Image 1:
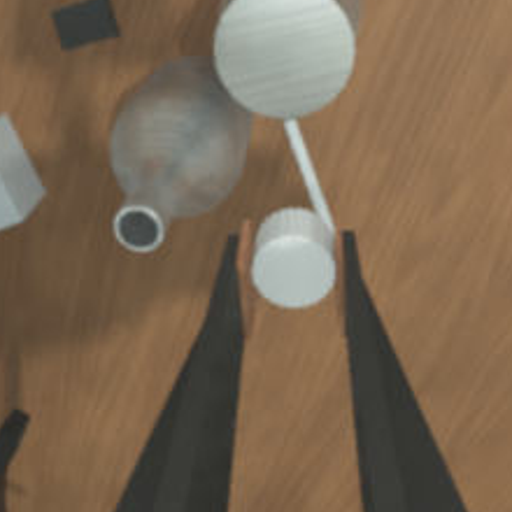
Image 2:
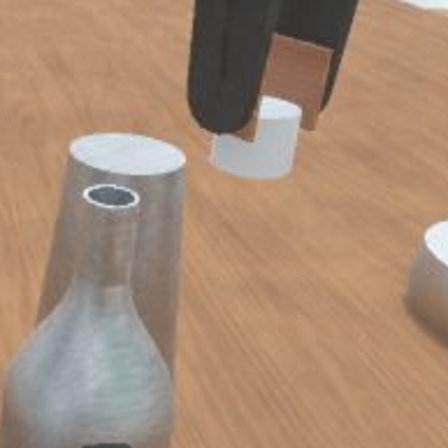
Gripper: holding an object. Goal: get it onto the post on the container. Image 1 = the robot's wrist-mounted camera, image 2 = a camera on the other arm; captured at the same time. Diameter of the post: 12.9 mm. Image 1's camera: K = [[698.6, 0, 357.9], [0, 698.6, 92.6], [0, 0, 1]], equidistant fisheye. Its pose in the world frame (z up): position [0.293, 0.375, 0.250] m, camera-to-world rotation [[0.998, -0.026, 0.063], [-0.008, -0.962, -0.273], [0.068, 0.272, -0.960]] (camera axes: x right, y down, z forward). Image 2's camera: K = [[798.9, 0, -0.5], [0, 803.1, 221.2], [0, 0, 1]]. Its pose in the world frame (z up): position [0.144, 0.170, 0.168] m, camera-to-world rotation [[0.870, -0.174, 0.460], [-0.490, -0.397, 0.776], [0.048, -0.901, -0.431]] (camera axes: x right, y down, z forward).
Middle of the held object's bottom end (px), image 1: [295, 243]
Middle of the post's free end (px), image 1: [138, 229]
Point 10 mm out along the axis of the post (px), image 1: [129, 248]
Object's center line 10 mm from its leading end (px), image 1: [294, 263]
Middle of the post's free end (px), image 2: [111, 196]
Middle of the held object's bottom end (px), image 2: [249, 164]
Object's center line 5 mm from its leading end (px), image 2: [253, 144]
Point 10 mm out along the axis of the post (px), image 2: [116, 153]
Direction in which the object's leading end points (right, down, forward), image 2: [-0.03, 0.91, 0.42]
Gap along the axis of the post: 0.003 m
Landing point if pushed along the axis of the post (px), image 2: [247, 174]
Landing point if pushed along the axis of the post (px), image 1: [295, 237]

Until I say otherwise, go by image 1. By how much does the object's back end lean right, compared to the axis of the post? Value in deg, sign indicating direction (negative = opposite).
-1
